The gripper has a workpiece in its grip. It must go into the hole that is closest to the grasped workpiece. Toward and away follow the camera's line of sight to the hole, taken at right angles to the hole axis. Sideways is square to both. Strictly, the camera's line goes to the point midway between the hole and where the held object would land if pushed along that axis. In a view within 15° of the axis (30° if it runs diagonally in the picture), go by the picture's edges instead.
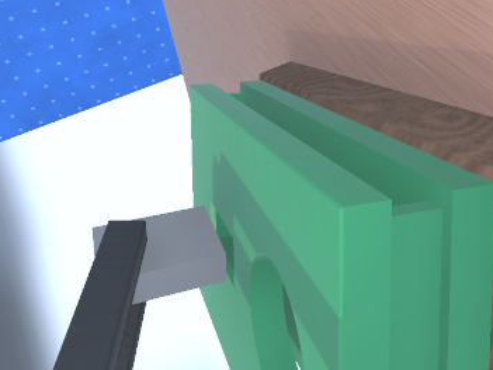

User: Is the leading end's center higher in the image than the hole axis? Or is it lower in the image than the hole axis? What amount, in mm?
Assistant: Higher, 0.1 mm
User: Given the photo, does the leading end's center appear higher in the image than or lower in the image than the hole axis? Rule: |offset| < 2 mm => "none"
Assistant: none
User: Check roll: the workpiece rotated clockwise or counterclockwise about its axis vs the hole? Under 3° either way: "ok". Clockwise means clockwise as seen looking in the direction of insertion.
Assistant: Clockwise
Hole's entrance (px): [221, 240]
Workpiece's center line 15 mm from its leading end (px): [159, 253]
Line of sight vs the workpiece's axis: 78°
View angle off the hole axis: 78°
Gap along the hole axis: 2.1 mm
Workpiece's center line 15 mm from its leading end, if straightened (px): [159, 249]
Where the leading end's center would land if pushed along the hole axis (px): [221, 239]
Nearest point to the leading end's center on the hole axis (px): [213, 241]
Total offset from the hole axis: 0.8 mm
